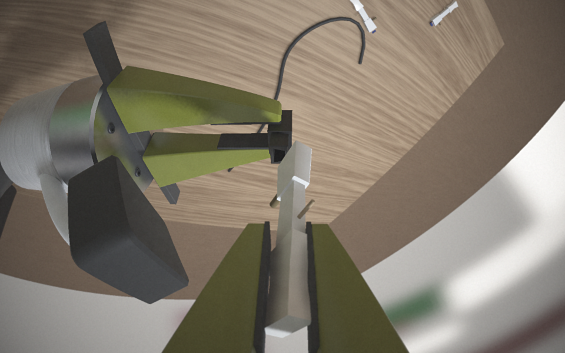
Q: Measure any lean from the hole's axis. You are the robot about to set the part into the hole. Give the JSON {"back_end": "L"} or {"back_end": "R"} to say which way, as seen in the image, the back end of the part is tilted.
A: {"back_end": "L"}
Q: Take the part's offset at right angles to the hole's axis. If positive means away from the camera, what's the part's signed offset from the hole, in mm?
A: -5.3 mm
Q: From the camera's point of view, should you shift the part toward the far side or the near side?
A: The far side
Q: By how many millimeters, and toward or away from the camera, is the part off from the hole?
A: 5.3 mm toward the camera.
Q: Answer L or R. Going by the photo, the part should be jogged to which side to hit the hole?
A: L
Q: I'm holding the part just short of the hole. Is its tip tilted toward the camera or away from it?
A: Away from the camera.
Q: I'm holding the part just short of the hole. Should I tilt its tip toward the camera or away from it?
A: Toward the camera.
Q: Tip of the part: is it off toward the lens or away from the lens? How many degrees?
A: Away from the lens, 16°
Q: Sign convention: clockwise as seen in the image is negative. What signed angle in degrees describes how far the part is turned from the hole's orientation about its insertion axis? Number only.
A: -29
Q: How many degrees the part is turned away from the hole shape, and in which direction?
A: 29° clockwise
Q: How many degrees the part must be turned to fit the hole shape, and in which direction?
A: 29° counterclockwise
